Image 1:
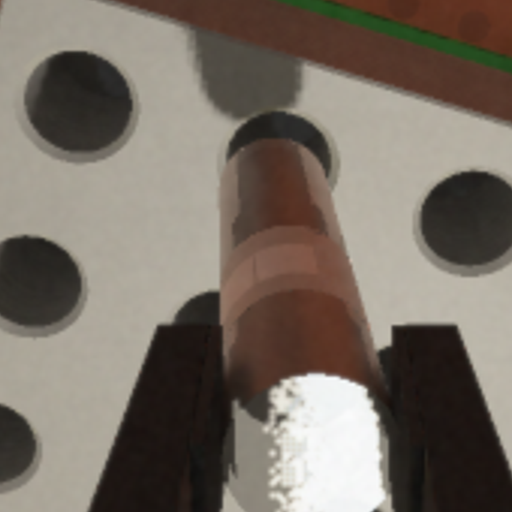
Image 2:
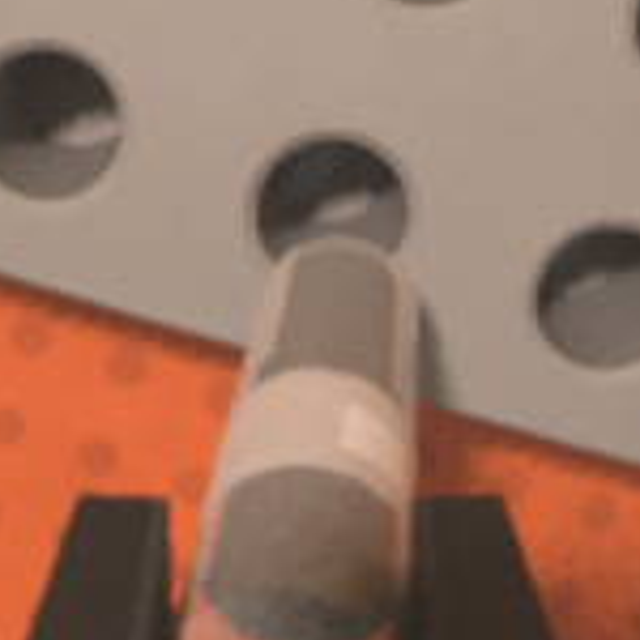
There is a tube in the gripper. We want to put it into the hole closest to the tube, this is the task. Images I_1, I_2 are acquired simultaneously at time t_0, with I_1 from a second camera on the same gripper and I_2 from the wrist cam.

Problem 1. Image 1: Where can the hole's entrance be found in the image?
[278, 164]

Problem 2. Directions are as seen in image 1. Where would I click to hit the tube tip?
[273, 188]

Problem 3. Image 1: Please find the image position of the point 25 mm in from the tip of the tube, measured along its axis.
[279, 232]

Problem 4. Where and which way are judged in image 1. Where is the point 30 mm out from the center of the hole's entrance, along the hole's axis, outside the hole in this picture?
[274, 216]

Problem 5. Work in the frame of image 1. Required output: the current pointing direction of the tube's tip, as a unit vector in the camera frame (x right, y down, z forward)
[-0.08, -0.28, 0.96]

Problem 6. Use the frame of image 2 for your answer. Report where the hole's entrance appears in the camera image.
[332, 217]

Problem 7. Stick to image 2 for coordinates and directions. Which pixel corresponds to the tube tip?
[339, 307]

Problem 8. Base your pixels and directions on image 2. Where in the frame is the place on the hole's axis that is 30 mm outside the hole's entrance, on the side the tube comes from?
[337, 269]

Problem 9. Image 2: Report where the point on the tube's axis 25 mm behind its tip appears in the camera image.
[330, 373]

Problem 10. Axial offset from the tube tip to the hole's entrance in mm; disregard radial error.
29 mm

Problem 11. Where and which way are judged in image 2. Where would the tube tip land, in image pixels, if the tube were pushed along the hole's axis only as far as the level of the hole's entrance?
[334, 252]

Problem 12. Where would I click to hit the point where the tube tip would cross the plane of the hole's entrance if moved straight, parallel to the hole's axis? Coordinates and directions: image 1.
[276, 140]

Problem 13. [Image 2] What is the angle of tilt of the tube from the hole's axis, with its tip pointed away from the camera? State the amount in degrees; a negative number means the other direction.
-2

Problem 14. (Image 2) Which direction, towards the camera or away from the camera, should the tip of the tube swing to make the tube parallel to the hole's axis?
away

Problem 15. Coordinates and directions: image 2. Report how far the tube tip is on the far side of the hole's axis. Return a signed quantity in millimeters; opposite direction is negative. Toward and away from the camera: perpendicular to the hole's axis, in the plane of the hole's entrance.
6

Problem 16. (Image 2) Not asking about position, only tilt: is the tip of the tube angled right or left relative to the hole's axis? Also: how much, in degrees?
5° right

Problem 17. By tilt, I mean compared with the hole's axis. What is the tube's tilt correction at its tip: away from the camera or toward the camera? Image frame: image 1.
The tip needs 3° toward the camera.

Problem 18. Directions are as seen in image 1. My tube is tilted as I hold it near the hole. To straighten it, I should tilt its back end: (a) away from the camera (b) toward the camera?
a
